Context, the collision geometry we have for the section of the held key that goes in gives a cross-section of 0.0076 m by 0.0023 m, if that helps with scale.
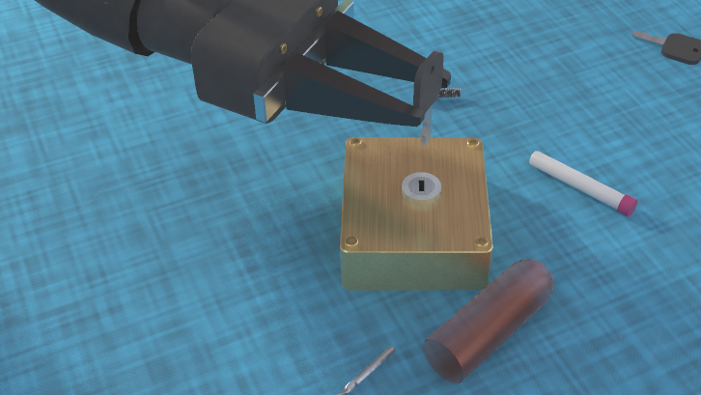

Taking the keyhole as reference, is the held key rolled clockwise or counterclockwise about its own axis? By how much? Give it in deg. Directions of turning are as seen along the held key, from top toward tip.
Clockwise, 26 degrees
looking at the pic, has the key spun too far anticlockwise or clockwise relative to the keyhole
clockwise
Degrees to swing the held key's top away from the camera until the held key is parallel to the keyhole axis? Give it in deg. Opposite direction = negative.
-6
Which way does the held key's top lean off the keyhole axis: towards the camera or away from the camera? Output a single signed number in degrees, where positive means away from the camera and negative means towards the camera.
6
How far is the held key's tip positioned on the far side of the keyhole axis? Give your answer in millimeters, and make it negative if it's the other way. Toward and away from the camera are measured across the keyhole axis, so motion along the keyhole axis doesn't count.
0.1
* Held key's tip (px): [425, 143]
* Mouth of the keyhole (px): [421, 185]
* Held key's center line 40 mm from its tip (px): [428, 74]
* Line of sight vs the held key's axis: 53 degrees
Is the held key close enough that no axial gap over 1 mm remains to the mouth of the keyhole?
No
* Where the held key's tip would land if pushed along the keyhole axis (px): [423, 185]
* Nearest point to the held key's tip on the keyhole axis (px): [423, 143]
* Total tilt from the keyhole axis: 6 degrees
